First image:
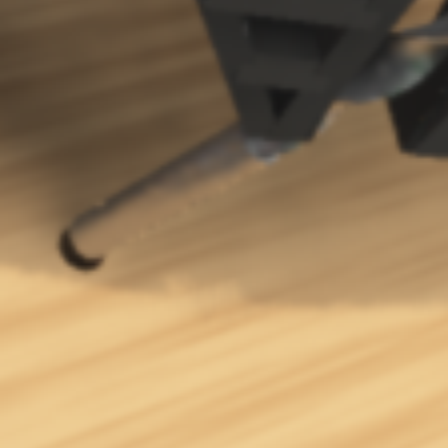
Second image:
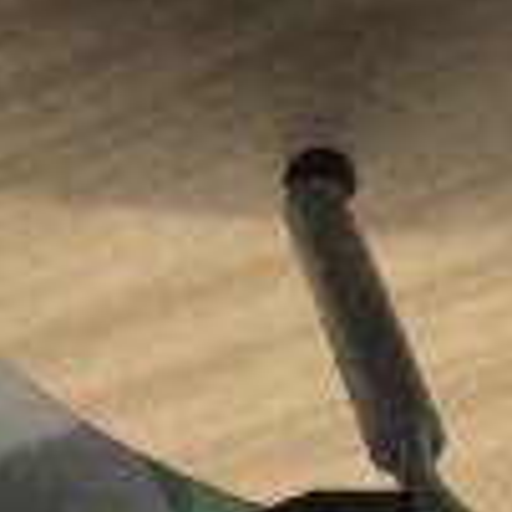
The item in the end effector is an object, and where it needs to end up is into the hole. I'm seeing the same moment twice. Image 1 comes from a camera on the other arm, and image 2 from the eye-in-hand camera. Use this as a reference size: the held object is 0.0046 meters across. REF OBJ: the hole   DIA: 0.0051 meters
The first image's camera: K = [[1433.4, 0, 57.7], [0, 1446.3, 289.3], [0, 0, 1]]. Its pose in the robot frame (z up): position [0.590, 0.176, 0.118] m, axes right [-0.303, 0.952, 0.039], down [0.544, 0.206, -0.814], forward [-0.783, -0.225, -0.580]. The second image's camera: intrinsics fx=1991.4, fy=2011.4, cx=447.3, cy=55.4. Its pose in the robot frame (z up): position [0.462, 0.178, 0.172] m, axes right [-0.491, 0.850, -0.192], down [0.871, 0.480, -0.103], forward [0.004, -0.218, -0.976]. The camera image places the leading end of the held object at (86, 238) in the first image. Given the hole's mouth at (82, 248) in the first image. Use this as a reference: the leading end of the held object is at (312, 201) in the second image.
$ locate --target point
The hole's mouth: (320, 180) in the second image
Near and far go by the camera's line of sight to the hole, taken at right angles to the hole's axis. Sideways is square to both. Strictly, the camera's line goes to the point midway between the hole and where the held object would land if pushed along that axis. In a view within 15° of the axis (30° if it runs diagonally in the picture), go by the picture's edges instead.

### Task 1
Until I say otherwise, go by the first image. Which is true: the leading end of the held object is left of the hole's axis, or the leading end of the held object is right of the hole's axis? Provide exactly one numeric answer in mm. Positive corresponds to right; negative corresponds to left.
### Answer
0
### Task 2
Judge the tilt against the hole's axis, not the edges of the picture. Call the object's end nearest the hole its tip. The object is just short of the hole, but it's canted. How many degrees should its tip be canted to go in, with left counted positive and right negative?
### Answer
-14°
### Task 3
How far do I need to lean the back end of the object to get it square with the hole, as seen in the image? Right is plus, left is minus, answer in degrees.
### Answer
-14°
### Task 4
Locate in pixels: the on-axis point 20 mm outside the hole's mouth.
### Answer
(158, 153)
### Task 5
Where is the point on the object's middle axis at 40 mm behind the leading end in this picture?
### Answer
(381, 68)
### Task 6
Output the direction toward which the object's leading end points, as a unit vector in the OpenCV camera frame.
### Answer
[-0.55, 0.30, 0.78]
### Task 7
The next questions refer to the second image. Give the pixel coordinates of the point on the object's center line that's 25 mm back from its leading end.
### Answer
(404, 434)
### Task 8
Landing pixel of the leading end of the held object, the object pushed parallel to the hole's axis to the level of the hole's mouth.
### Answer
(314, 182)
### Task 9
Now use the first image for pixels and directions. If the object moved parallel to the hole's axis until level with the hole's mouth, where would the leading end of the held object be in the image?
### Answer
(78, 249)
